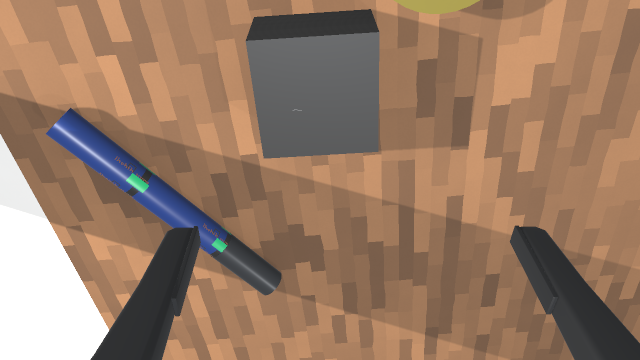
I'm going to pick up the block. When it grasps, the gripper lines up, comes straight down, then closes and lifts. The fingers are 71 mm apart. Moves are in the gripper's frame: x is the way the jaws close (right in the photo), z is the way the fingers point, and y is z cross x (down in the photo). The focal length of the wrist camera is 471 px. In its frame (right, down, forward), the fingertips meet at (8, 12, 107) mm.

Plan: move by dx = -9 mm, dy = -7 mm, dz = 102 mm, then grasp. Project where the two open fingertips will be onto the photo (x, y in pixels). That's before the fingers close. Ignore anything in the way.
(225, 48) and (404, 49)

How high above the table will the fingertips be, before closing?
17 mm

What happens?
It's held firmly, and lifts cleanly.

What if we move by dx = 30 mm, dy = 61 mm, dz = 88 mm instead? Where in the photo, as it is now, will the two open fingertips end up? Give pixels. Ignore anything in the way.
(323, 206) and (478, 206)

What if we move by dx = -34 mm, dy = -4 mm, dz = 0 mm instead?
(40, 219) and (363, 218)
